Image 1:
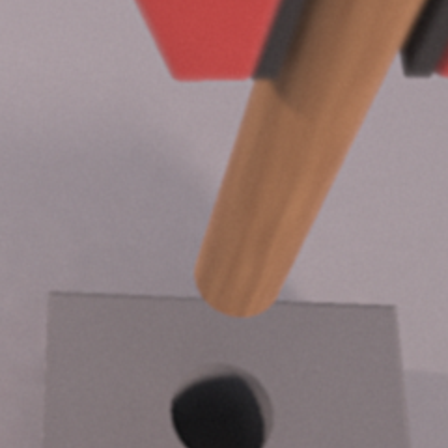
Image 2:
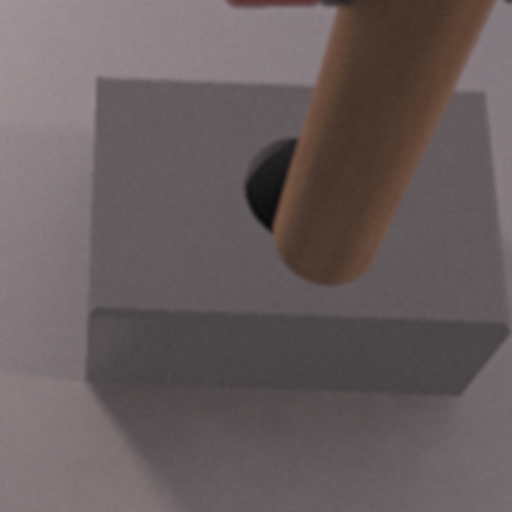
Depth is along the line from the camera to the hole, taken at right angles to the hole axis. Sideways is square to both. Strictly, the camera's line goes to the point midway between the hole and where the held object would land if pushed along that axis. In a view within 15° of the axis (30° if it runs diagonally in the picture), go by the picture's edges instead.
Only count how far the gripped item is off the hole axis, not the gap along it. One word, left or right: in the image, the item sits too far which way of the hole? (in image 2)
right
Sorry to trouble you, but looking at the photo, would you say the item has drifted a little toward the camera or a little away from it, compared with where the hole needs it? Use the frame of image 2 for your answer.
toward
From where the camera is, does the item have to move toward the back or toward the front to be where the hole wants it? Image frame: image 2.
back
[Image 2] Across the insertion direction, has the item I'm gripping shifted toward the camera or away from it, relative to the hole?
It has shifted toward the camera.
